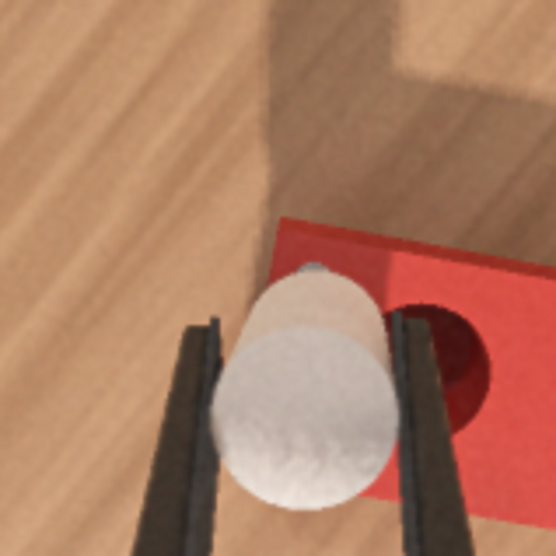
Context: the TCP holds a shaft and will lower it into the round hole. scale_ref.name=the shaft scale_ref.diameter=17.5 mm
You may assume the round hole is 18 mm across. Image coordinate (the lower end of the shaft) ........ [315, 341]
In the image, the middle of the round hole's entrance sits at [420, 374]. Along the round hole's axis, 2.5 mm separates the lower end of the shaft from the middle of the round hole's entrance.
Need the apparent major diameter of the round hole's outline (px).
142

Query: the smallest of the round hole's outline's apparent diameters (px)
138

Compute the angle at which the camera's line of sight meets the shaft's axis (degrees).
9

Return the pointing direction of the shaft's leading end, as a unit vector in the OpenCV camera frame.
[0.02, -0.19, 0.98]

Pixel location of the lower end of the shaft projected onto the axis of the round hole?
[422, 377]

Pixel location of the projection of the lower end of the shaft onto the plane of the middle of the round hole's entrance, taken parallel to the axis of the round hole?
[315, 338]

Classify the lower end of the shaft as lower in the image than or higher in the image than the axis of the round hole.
Higher

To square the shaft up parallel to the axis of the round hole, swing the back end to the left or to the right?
Right

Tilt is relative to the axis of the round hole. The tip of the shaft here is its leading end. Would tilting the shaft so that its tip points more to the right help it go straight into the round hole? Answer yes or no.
no

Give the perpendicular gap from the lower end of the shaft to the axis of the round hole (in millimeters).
14
